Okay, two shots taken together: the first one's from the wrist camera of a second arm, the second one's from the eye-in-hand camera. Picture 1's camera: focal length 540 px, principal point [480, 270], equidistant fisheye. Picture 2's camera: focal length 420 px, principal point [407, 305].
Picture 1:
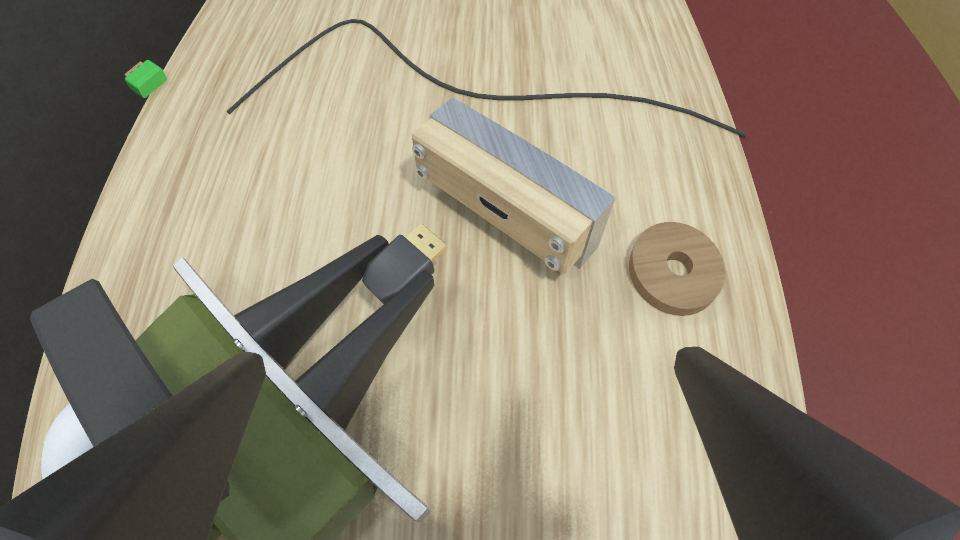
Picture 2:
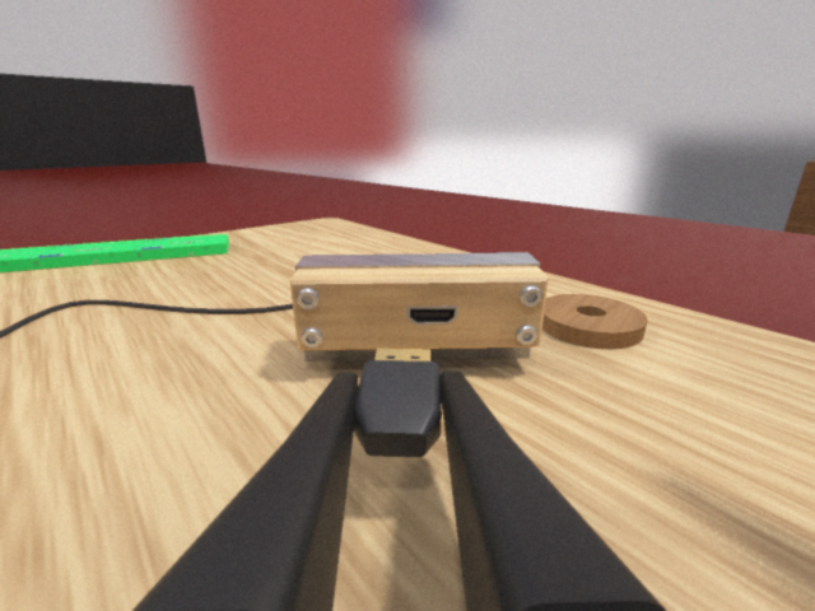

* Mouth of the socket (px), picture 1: [493, 208]
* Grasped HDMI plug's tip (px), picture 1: [434, 236]
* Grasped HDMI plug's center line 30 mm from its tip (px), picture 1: [377, 290]
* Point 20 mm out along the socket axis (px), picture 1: [459, 242]
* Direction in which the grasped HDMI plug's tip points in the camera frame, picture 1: [0.69, -0.67, 0.26]
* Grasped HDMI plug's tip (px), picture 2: [403, 355]
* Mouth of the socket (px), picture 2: [432, 315]
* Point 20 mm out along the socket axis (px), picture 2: [437, 344]
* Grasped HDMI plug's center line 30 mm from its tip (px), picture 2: [395, 438]
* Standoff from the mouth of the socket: 24 mm
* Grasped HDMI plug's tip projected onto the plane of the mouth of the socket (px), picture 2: [403, 319]
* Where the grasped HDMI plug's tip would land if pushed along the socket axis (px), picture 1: [475, 198]

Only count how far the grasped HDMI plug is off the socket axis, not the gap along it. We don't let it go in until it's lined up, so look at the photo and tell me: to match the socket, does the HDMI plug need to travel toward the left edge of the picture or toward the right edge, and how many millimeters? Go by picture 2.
Toward the right edge, 9 mm

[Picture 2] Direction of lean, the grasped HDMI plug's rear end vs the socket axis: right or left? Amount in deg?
Left, 4.1 deg

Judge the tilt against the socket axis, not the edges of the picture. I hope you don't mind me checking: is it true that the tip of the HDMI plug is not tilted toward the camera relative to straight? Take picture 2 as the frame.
No

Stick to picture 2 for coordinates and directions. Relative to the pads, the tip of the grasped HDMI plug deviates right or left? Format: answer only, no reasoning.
Right

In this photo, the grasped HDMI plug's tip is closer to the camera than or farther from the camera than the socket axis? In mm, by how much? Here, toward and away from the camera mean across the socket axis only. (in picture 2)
0 mm

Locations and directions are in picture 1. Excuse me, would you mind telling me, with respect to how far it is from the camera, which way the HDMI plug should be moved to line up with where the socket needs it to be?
Nearer the camera

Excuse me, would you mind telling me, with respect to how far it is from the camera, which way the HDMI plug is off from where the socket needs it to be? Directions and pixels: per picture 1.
Too far from the camera
